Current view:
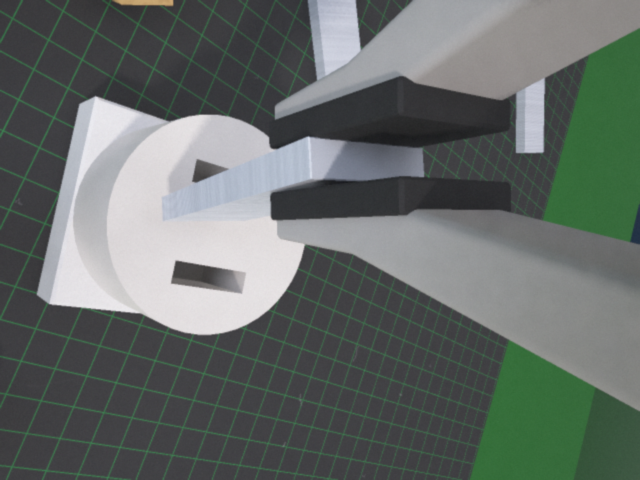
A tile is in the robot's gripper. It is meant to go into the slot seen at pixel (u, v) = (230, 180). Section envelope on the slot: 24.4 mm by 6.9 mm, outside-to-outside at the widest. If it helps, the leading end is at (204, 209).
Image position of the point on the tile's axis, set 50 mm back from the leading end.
(297, 183)
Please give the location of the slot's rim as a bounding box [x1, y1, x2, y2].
[191, 158, 265, 200]
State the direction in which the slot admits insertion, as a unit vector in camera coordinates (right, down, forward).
[-0.62, -0.07, 0.78]
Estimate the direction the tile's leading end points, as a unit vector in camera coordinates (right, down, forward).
[-0.55, 0.06, 0.83]
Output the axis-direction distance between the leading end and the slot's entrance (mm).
10 mm
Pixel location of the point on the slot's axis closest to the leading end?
(246, 180)
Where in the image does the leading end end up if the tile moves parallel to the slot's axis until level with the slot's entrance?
(189, 208)
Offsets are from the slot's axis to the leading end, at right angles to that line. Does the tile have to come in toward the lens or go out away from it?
out
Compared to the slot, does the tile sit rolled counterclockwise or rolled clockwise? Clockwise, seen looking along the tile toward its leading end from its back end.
Counterclockwise
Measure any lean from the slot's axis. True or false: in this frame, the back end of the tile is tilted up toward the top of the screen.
True
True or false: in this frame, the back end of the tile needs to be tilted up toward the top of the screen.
False
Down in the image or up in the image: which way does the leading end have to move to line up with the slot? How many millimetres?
Up, 8 mm
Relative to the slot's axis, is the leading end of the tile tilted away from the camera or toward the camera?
Away
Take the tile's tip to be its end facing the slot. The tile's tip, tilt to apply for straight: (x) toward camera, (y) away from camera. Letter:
x
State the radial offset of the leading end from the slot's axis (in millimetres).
16 mm
